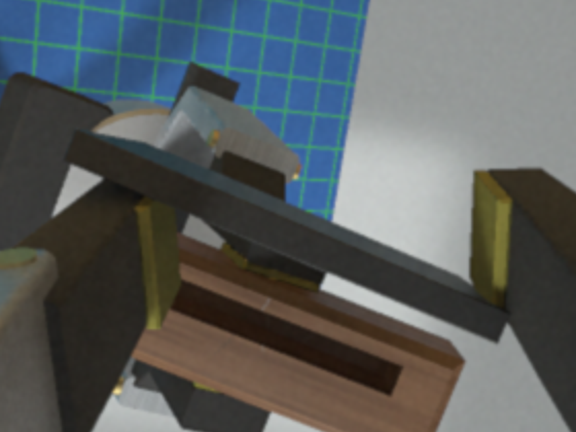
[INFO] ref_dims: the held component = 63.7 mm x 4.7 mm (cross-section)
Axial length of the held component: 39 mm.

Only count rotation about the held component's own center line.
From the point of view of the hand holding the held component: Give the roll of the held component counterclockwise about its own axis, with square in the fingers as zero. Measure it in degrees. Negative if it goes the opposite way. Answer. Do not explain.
-24.3
